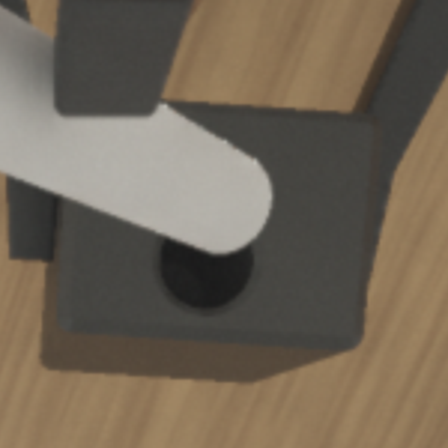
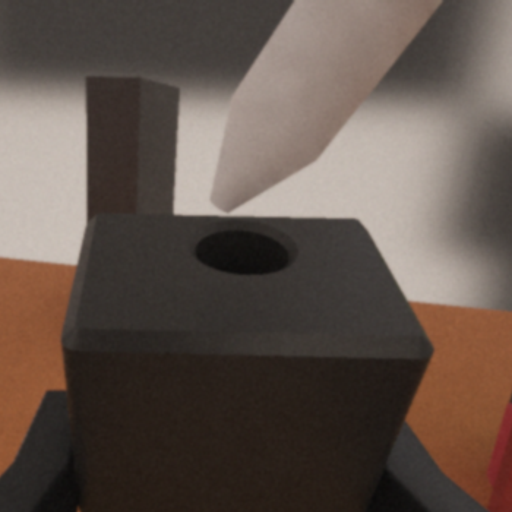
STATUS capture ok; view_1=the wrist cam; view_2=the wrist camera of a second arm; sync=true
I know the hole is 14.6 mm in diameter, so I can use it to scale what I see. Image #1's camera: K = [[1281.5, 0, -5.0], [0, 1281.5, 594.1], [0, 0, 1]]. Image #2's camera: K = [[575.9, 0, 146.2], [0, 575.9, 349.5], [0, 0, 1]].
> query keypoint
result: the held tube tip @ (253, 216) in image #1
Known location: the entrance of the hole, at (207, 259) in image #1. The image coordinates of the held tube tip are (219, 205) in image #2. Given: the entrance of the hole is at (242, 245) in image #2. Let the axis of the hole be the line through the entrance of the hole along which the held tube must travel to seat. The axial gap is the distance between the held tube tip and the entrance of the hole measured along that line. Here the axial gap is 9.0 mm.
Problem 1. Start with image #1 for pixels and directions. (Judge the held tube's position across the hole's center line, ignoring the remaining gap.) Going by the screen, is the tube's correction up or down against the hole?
The correction is down on the screen.
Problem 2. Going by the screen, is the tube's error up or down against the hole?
The error is up on the screen.
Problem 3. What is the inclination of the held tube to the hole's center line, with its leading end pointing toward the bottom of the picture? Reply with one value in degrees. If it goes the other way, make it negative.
0
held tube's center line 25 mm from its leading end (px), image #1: (188, 185)
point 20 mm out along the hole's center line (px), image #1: (231, 236)
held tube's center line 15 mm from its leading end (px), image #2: (289, 108)
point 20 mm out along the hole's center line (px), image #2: (260, 113)
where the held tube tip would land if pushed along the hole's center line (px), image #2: (214, 261)
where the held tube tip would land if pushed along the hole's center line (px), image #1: (241, 228)
